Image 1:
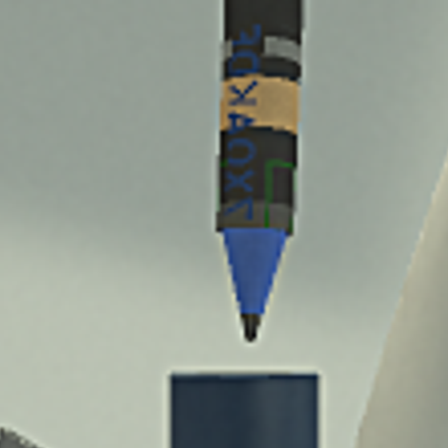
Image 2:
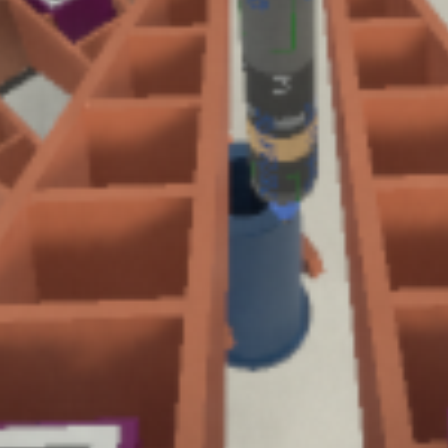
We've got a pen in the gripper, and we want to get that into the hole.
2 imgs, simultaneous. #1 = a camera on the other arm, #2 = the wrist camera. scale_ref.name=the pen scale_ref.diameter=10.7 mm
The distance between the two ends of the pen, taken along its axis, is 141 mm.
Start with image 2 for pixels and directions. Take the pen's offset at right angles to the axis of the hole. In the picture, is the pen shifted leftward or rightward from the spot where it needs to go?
It's shifted rightward.
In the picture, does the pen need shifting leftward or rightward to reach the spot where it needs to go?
It needs shifting leftward.
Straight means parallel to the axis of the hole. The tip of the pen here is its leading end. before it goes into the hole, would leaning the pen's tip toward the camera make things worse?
no
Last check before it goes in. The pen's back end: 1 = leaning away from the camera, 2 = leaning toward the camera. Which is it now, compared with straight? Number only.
2
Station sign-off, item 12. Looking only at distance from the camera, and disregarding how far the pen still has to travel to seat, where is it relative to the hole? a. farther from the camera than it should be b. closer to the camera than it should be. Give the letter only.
b
